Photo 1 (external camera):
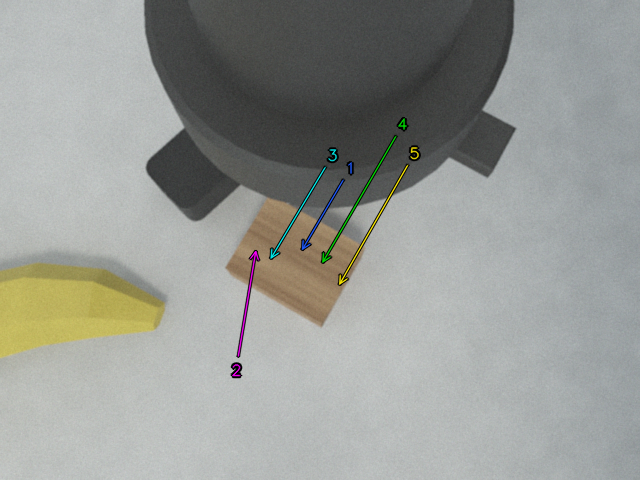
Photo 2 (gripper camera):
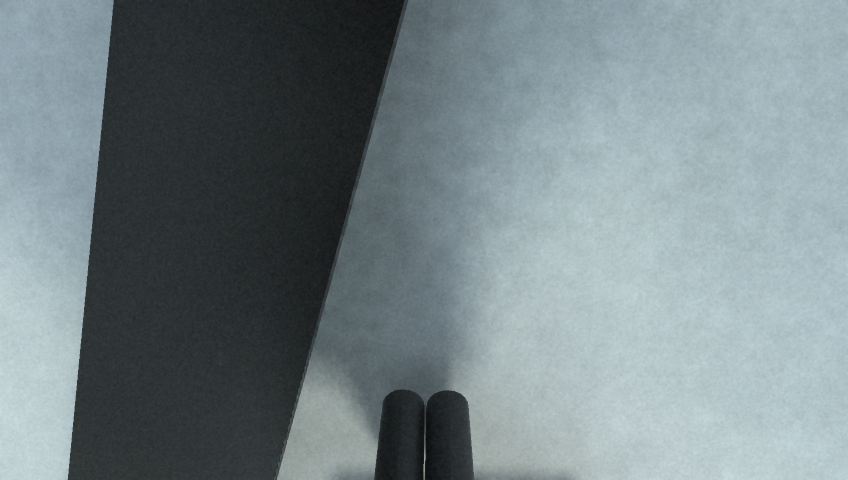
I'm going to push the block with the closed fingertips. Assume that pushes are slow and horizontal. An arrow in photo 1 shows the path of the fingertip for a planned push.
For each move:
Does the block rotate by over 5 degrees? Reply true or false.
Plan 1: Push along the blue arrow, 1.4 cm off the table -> false
